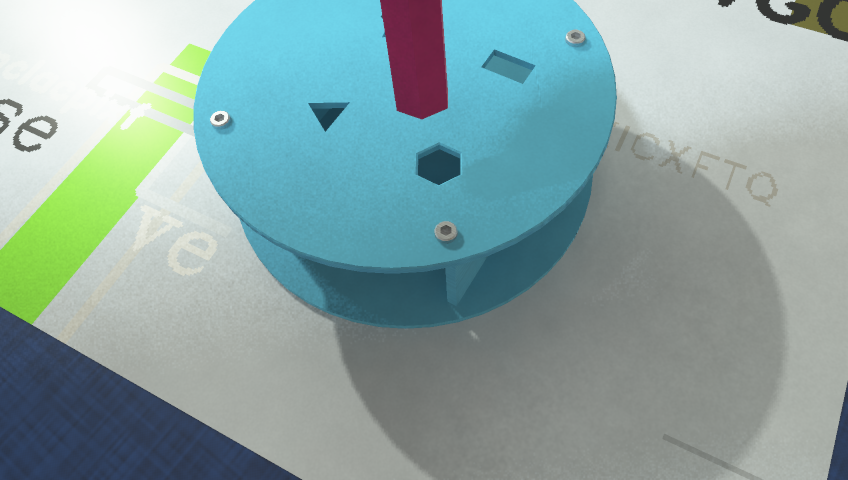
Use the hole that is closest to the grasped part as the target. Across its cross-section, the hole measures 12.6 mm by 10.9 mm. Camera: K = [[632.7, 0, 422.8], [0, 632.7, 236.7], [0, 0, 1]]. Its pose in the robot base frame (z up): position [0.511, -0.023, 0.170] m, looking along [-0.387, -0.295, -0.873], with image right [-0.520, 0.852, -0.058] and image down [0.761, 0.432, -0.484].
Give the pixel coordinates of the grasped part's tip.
[422, 102]

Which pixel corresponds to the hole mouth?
[438, 163]

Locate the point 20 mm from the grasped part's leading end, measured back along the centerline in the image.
[413, 18]

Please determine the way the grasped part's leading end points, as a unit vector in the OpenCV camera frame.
[0.08, 0.62, 0.78]

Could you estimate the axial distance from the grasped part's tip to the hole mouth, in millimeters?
28.1 mm

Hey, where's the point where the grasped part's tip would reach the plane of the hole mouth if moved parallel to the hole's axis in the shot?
[429, 177]

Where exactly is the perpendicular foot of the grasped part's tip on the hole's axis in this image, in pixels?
[434, 86]

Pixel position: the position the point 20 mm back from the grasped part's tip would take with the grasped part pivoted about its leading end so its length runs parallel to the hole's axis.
[416, 29]

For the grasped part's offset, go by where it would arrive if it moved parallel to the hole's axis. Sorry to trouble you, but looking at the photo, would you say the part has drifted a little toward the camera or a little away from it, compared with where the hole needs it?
toward

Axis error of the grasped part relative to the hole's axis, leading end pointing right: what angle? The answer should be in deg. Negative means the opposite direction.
+1

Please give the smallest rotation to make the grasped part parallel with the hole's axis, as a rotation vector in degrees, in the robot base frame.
[-6, 7, 0]

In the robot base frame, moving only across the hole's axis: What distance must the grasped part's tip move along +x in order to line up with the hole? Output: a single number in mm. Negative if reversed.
-4.8

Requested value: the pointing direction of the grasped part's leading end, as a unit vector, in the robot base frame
[0.12, 0.11, -0.99]

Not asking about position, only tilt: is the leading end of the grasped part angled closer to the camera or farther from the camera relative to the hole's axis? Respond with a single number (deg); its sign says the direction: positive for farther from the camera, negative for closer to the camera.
-9

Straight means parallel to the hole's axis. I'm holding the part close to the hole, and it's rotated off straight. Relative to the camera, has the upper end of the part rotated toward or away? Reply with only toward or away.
away
